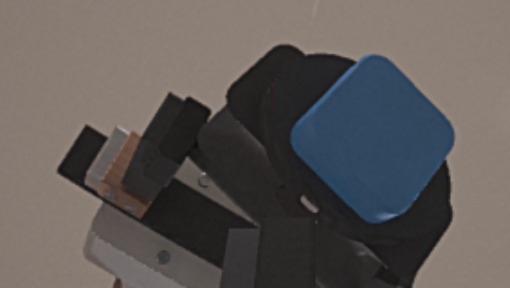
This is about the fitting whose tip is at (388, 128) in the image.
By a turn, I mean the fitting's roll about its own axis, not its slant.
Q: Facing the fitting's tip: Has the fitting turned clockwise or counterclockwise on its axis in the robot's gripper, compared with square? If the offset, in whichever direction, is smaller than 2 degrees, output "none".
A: Clockwise
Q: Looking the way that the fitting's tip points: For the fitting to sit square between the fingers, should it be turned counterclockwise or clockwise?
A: Clockwise
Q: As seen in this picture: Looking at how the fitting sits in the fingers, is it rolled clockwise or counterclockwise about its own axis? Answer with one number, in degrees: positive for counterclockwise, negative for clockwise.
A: -15
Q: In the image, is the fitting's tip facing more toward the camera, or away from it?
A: Toward
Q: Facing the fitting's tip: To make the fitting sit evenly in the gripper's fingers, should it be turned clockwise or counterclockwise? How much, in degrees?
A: Counterclockwise, 15 degrees
